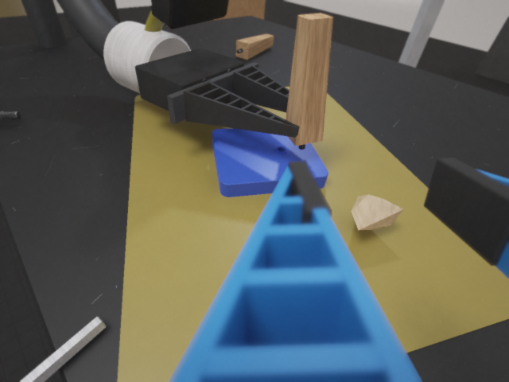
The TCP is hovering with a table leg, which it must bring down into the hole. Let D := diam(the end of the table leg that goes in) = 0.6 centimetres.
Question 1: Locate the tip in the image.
(301, 147)

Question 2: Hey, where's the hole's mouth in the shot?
(281, 149)

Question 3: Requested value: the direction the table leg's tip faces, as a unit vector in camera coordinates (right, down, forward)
[0.02, 0.76, 0.65]

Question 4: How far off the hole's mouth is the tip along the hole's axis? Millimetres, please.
6.7 mm

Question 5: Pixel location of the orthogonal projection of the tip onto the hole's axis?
(282, 142)

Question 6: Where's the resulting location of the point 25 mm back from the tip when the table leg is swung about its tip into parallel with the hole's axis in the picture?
(307, 121)

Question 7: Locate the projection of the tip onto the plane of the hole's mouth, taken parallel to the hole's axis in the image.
(300, 154)

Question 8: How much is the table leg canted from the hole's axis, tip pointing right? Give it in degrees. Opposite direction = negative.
5

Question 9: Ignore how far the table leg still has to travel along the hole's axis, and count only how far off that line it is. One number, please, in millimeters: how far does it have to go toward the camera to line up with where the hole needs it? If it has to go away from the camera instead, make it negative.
-2.9 mm

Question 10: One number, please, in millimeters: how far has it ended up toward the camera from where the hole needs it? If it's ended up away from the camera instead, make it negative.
+2.9 mm
